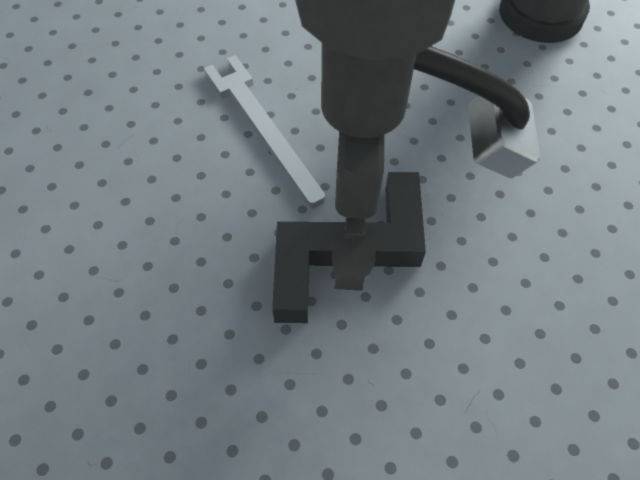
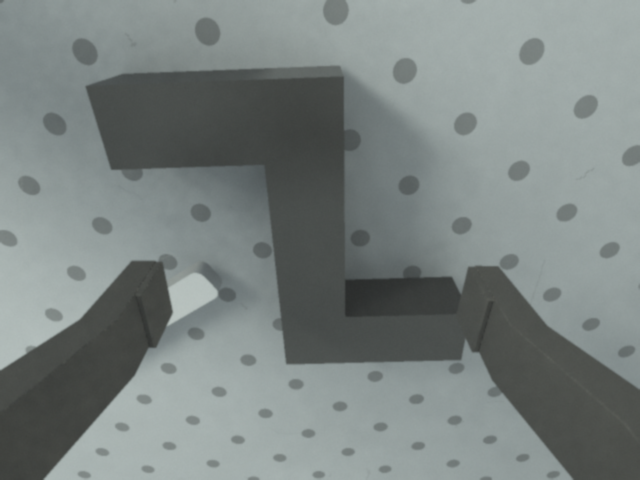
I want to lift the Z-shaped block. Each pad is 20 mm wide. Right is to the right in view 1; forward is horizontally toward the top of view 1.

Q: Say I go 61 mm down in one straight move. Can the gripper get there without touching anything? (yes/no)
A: no
